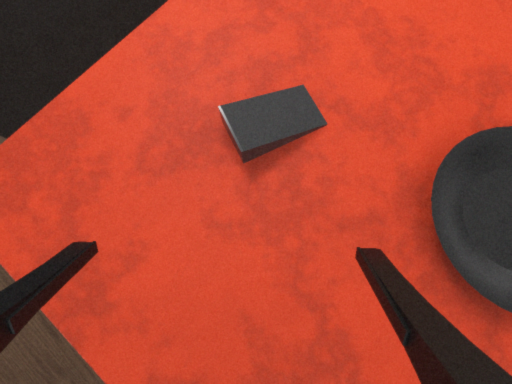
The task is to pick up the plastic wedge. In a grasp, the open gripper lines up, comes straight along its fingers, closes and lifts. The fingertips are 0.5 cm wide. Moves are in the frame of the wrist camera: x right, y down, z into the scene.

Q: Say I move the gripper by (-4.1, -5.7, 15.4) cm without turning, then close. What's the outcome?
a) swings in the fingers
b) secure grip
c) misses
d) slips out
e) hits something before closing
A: e

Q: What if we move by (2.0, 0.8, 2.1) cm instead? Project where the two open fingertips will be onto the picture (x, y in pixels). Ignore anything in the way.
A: (170, 254) and (384, 259)

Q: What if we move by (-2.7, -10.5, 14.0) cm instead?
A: (158, 95) and (267, 96)

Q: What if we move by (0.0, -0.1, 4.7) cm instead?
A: (147, 227) and (324, 230)
